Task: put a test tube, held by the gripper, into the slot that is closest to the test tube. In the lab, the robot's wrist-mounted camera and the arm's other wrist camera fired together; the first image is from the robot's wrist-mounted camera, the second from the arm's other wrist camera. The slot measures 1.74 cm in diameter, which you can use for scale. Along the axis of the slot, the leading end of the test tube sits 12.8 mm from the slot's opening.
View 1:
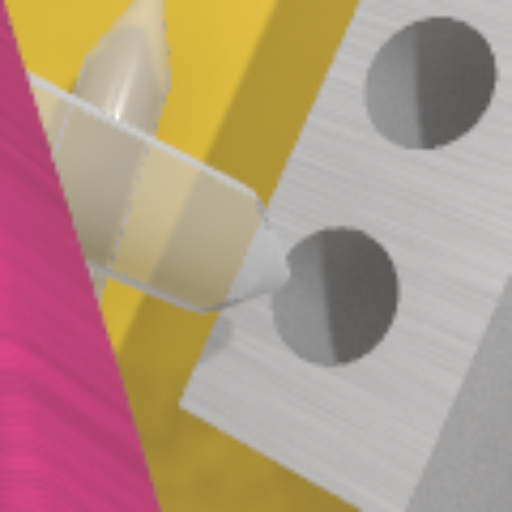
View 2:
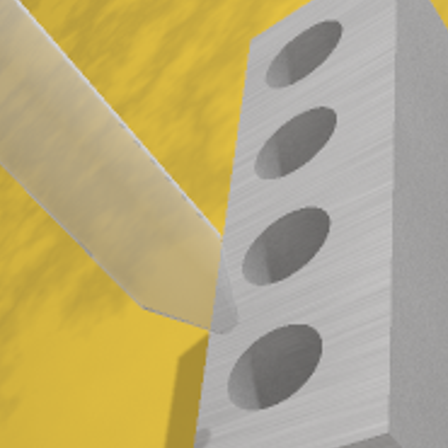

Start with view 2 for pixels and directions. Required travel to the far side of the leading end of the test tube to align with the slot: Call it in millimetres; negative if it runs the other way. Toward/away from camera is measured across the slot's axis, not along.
0.4
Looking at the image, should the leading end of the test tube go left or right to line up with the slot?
Right
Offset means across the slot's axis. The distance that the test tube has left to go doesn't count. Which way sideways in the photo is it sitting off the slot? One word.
left
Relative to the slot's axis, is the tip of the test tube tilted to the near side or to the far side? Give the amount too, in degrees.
0 degrees
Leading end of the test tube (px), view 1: (274, 274)
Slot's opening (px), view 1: (333, 295)
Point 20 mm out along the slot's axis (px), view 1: (247, 255)
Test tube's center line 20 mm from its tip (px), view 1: (181, 231)
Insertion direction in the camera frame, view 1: [0.67, 0.34, 0.65]
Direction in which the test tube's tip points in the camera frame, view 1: [0.67, 0.35, 0.66]
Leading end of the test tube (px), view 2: (228, 324)
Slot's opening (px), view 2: (273, 366)
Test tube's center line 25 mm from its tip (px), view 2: (134, 222)
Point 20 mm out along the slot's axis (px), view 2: (205, 293)
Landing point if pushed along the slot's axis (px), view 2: (271, 370)
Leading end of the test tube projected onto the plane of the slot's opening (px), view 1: (329, 299)
